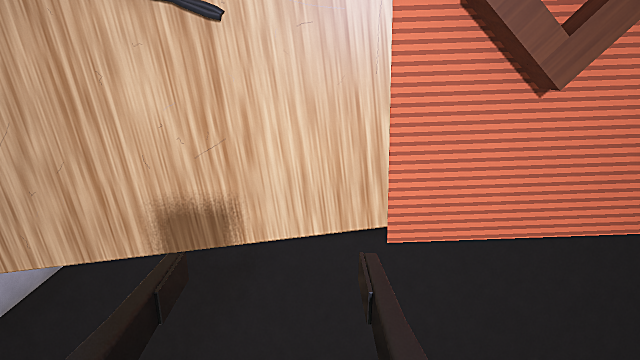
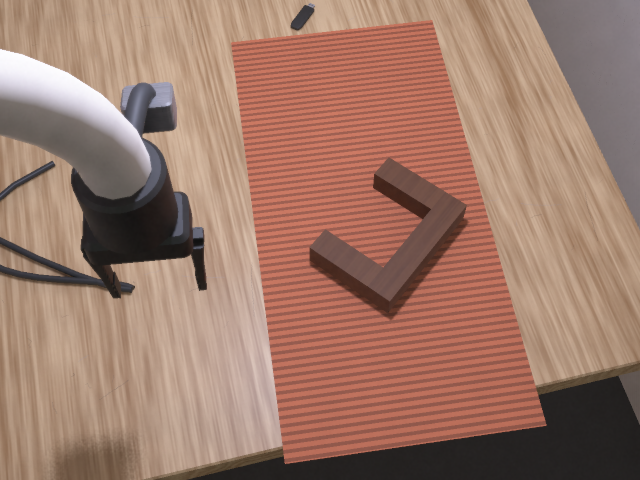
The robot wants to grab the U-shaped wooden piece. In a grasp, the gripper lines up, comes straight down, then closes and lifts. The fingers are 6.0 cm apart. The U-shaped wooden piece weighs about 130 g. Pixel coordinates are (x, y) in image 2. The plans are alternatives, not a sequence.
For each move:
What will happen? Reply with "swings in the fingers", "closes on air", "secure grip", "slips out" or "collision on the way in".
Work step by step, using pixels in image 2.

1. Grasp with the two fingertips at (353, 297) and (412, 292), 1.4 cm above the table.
Way in: clear.
The fingers overlap it by 1.4 cm from their tips.
They meet a corner or a slope.
That's too steep for friction to hold.
Answer: slips out

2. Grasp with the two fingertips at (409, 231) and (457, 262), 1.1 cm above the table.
Way in: clear.
The fingers overlap it by 1.7 cm from their tips.
Width at the pads: 2.6 cm
Once gripped, the pads press on it head-on.
Weight: about 130 g
Center of mass: (397, 238), 3.0 cm horizontally from the middle of where it's gripped
The pads can hold that.
Answer: secure grip

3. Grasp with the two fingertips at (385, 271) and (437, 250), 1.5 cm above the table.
Way in: a finger hits the U-shaped wooden piece at (437, 239).
Answer: collision on the way in

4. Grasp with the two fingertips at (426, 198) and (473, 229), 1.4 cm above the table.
Way in: a finger hits the U-shaped wooden piece at (425, 194).
Answer: collision on the way in

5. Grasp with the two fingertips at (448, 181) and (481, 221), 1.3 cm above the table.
Way in: clear.
Between the pads: nothing. They close 0.2 cm to the side of it.
Answer: closes on air
